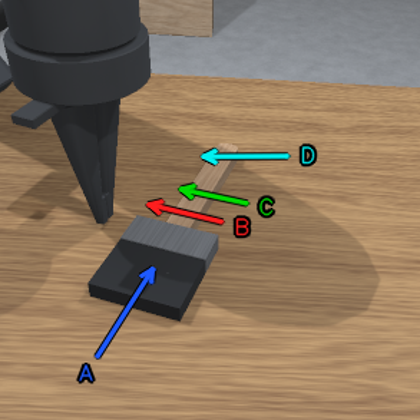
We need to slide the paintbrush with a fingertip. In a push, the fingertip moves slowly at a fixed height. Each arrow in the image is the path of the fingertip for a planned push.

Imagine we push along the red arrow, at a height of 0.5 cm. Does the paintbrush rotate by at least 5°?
Yes
